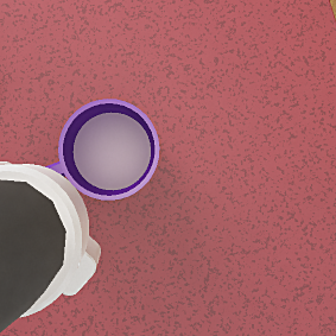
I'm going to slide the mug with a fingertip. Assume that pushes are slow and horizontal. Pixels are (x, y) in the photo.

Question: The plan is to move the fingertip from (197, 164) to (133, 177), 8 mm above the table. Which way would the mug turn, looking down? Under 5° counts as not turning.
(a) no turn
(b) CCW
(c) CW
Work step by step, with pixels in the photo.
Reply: In the photo, it goes mostly left.
The center of mass is at (104, 152).
The push's line passes below the center of mass.
Pushing left, below the center of mass, turns it clockwise.
Answer: c
